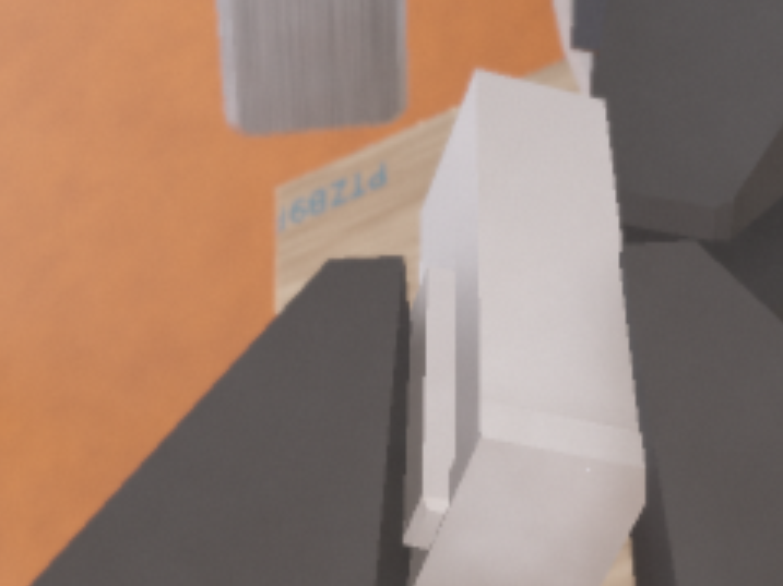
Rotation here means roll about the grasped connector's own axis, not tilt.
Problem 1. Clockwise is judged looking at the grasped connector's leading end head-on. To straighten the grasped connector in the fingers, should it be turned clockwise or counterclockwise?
clockwise

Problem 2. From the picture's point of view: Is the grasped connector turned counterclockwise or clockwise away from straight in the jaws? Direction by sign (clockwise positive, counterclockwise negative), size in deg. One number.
20

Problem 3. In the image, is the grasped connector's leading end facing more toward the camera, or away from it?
away

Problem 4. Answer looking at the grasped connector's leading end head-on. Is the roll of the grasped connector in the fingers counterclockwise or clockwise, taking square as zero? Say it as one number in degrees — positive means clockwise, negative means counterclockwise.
-20
